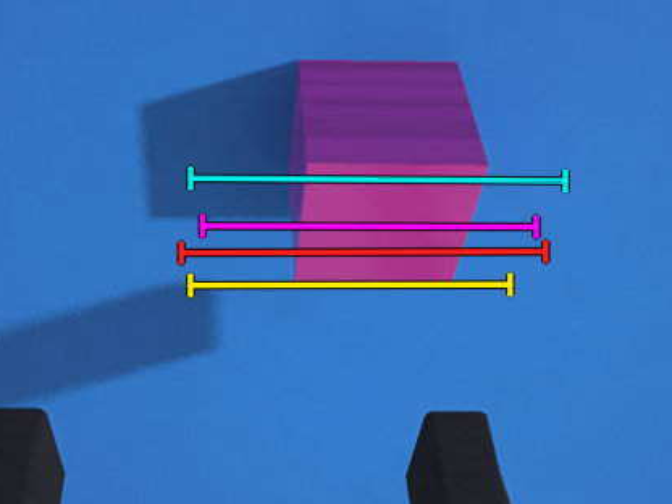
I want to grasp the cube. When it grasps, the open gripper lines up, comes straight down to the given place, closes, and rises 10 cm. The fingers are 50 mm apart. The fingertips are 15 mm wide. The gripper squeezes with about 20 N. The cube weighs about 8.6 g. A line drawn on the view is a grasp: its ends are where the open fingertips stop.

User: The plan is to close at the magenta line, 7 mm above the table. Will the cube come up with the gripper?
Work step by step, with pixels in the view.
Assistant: Open fingertips: [202, 225] and [536, 226]
Way in: clear.
The fingers overlap it by 14 mm from their tips.
Width at the pads: 20 mm
Once gripped, the pads press on it head-on.
Weight: about 8.6 g
Center of mass: [375, 173], 10 mm horizontally from the middle of where it's gripped
The pads can hold that.
Answer: Yes
